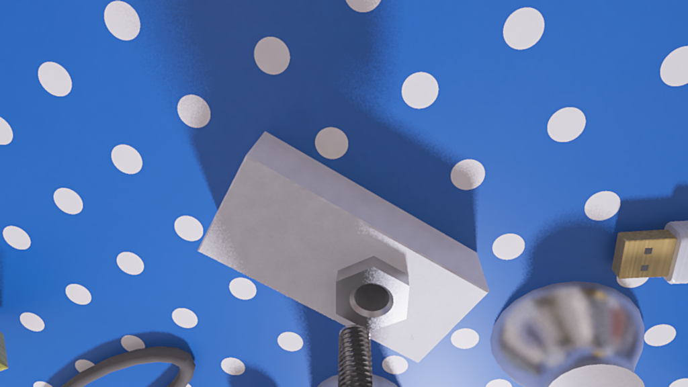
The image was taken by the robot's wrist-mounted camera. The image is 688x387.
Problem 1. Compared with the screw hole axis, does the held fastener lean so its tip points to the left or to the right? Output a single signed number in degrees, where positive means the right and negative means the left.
-5
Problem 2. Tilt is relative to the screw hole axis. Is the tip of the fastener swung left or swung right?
It's swung left.
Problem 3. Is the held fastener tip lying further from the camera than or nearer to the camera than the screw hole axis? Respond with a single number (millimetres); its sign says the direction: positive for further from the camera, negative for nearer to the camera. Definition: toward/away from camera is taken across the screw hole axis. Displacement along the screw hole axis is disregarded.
9
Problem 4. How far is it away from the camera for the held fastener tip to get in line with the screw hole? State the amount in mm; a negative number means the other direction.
-9
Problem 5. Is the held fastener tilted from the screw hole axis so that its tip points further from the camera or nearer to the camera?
Nearer
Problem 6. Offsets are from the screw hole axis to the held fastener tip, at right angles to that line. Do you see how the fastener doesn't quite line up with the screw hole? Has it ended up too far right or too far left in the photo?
It's ended up too far left.
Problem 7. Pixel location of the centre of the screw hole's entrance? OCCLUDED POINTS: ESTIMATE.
[371, 300]
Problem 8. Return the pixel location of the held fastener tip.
[354, 334]
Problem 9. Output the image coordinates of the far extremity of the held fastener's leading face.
[353, 343]
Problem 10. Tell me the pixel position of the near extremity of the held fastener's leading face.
[355, 323]
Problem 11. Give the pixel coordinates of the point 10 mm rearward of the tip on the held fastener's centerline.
[355, 369]
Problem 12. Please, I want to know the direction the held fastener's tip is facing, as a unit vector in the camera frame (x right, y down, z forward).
[0.01, -0.56, 0.83]
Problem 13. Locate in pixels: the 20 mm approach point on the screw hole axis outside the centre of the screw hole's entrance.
[368, 366]
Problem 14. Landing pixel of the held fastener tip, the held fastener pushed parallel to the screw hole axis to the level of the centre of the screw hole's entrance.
[355, 327]
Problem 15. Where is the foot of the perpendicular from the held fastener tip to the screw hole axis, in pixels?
[371, 306]
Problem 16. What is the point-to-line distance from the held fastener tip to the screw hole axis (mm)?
10 mm
